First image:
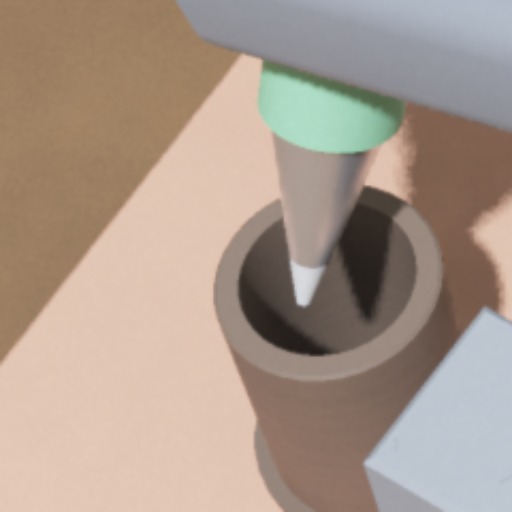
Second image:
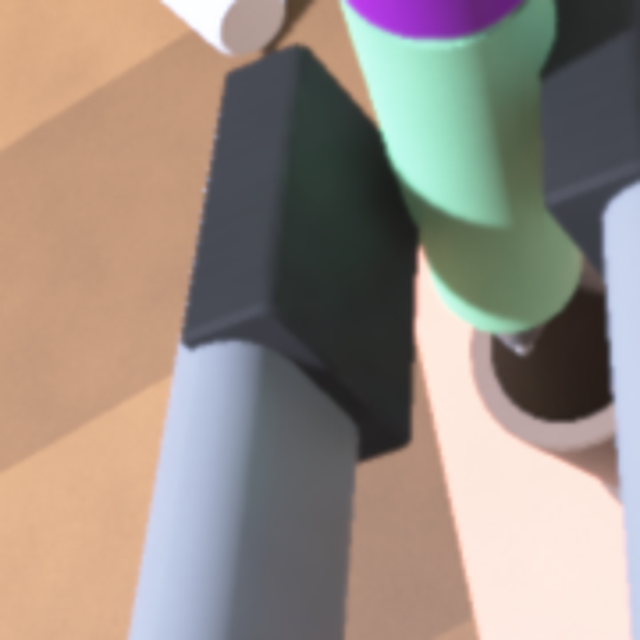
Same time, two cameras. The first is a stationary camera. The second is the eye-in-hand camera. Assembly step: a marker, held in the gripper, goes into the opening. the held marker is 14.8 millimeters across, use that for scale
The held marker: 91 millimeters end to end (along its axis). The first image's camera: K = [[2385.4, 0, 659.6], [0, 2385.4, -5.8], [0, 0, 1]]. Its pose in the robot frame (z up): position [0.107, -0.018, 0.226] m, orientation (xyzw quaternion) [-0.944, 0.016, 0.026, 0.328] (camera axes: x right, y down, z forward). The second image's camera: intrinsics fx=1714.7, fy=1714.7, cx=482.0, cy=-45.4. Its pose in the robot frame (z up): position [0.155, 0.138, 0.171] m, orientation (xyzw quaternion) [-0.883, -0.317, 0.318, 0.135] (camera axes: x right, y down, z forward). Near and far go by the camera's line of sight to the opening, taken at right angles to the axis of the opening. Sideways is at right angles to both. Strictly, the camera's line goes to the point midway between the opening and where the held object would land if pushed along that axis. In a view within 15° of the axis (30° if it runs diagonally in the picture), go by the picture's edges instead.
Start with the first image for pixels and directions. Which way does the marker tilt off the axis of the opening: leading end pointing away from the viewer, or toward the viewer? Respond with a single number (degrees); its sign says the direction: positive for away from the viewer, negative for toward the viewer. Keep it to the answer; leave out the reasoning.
-12.7

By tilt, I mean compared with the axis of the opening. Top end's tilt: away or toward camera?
away

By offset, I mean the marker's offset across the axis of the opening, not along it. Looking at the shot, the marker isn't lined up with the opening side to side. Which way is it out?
Left

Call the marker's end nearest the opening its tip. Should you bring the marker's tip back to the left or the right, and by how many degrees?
The right, 19.6°

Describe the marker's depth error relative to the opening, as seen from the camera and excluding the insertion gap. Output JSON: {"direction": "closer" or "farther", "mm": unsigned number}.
{"direction": "closer", "mm": 3.3}

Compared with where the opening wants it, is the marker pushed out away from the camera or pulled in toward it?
Pulled in
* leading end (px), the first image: [303, 301]
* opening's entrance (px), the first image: [327, 276]
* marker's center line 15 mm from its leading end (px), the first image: [319, 191]
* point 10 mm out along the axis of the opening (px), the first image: [311, 226]
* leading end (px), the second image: [524, 347]
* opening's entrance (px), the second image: [568, 333]
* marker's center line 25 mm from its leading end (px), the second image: [505, 261]
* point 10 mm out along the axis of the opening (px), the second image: [526, 307]
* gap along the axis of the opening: 0.0021 m
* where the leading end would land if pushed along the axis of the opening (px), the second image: [533, 352]
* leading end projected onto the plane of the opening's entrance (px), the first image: [307, 311]

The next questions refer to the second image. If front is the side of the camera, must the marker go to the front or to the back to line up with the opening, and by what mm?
To the front, 2.7 mm.

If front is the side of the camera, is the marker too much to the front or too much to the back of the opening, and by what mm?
Too much to the back, 2.7 mm.
